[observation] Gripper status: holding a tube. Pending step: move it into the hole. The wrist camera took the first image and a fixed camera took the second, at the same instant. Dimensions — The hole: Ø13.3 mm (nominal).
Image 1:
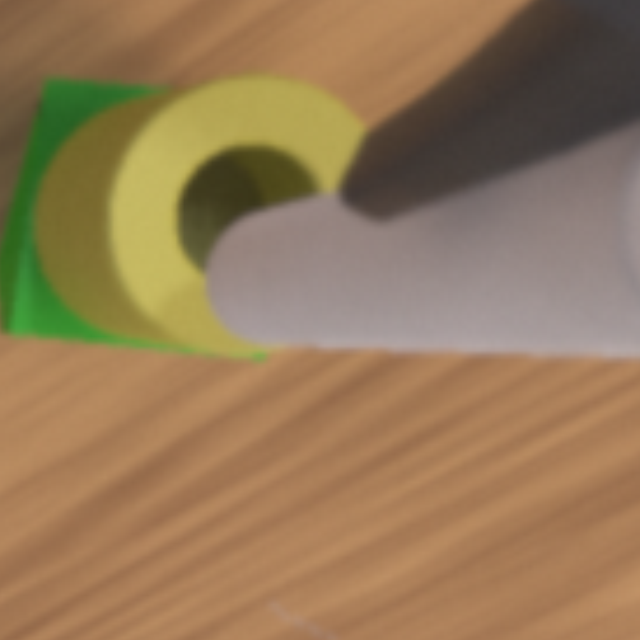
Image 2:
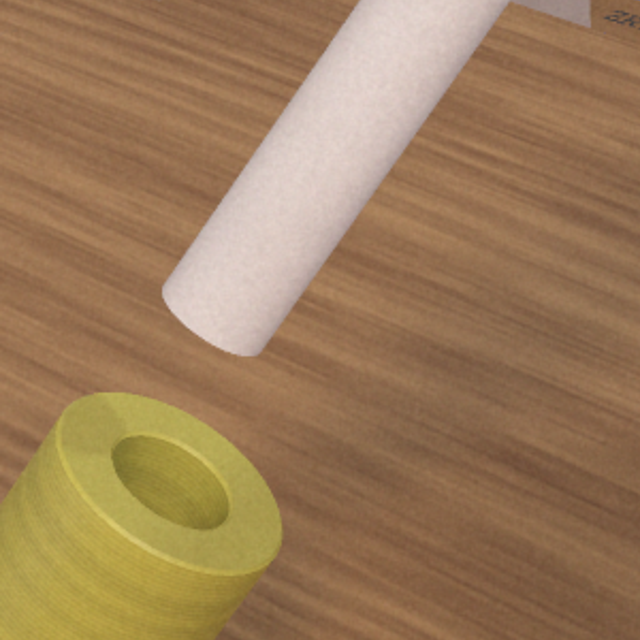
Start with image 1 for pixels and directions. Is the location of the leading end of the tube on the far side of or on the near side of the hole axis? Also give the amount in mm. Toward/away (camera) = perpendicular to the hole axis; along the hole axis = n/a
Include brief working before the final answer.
Image 1: leading end at [275, 277], hole at [248, 215]
Image 2: leading end at [212, 318], hole at [173, 479]
Let g be the gap along the axis, d the offset away from image 1's camera, and s the offset downward in image 1
s ≈ 5.5 mm
In image 1 it looks 2.3 mm out along the axis: 0.29 g + 0.96 d - 0.04 s = 2.3
In image 2 it looks 15.2 mm out along the axis: 0.85 g - 0.52 d - 0.14 s = 15.2
Solving: g = 17.2 mm, d = -2.6 mm
So: Near side, 2.6 mm
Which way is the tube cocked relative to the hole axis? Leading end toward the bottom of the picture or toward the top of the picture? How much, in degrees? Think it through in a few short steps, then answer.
Leading end at [275, 277]
50 mm back along its center line: [425, 259]
If it were straight, that would be at [525, 289]
The difference has a component of 29.8 px toward the top of the picture
At about 15.92 px/mm, that's 29.8 / 15.92 = 1.9 mm
Its rear end leans asin(1.9 / 50) = 2° that way, so its leading end points toward the bottom of the picture
So: Down, 2°
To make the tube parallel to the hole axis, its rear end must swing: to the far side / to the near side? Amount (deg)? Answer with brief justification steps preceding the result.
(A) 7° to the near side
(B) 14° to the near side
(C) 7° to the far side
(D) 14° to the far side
If it were straight, the tube would be seen about 17° from end-on
It's seen about 10° from end-on
Its rear end leans 17 - 10 = 7° to the near side, so its leading end points to the far side
So: C
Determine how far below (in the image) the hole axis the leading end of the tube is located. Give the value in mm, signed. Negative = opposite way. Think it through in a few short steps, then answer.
Leading end at [275, 277], hole at [248, 215]
Gap along the axis ≈ 17.3 mm
Pushed straight in, it lands at [216, 275]
Its miss has a component of 59.6 px toward the bottom of the picture
Scale that way ≈ 10.9 px/mm
Offset = 59.6 / 10.9 = 5.5 mm
So: 5.5
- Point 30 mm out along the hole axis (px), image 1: [363, 210]
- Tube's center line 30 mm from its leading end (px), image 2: [379, 79]
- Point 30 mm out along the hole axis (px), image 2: [325, 263]
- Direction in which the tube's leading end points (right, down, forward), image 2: [-0.58, 0.75, 0.31]
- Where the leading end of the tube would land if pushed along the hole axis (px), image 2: [127, 441]
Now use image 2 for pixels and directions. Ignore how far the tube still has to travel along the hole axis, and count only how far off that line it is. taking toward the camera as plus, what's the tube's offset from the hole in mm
-1.1 mm
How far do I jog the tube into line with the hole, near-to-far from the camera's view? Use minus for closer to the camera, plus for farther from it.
-1.1 mm
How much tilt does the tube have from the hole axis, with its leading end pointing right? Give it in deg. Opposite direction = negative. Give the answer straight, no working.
0
